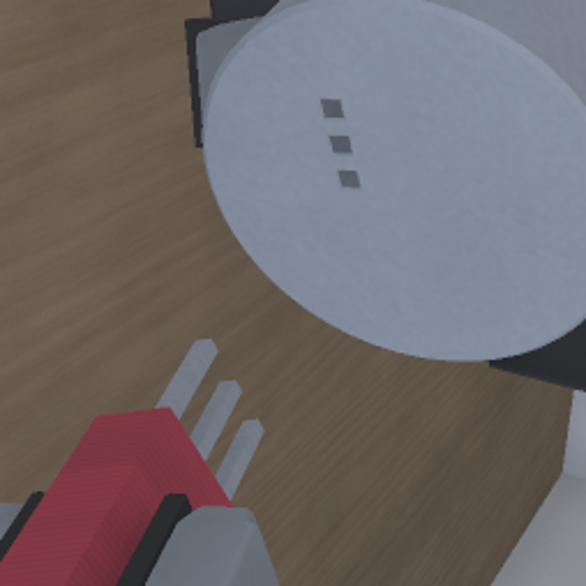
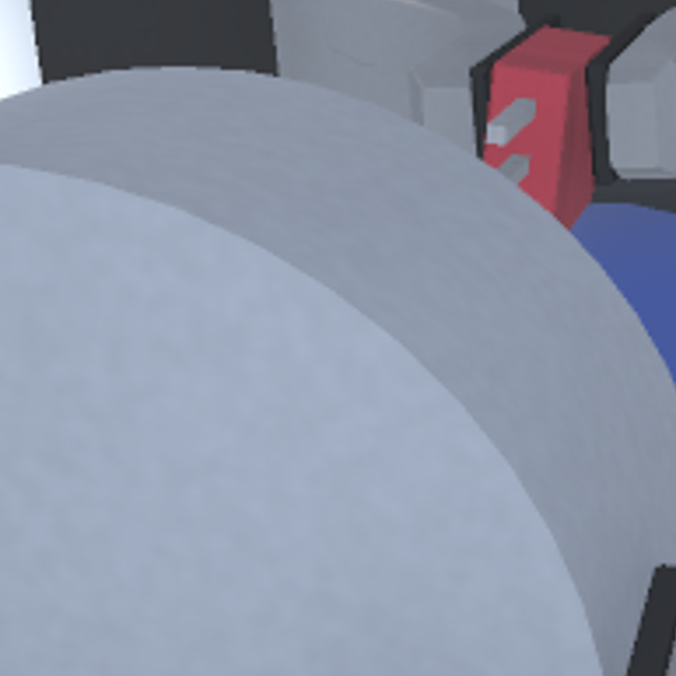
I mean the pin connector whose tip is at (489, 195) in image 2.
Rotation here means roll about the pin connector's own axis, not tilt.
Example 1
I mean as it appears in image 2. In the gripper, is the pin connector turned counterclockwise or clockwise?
Clockwise
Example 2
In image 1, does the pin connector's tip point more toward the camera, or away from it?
Away
